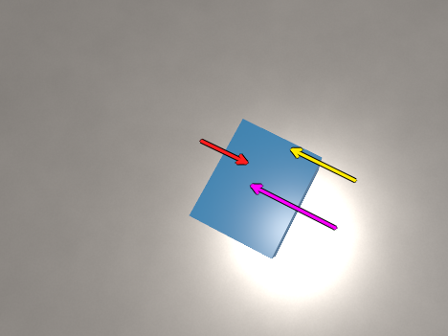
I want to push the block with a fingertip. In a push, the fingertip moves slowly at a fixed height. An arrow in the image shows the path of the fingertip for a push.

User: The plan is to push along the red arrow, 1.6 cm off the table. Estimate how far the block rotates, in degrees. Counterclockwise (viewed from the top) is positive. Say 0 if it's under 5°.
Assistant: -16
